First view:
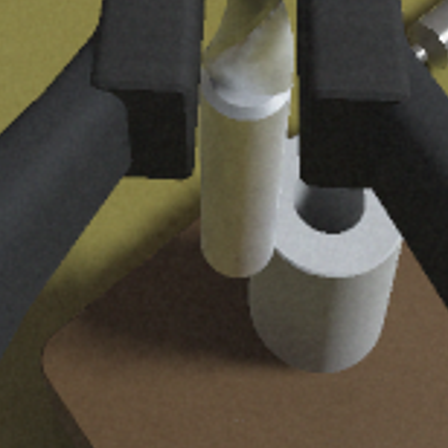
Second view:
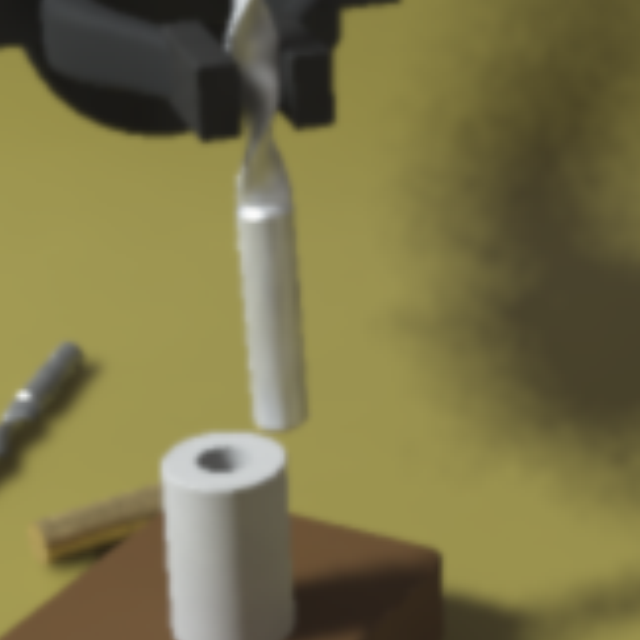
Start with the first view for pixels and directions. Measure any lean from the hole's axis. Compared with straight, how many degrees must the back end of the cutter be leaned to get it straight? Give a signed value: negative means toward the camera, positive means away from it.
+2.0°
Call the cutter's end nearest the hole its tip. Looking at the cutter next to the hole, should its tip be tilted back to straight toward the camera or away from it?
Its tip should be tilted back toward the camera.
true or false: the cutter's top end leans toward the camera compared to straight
true
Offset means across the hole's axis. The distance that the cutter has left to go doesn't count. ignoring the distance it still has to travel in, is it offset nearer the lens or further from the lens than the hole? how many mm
nearer the lens, 10 mm
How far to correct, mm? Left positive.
-14 mm
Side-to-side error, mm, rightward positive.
-14 mm
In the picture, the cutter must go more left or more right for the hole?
More right
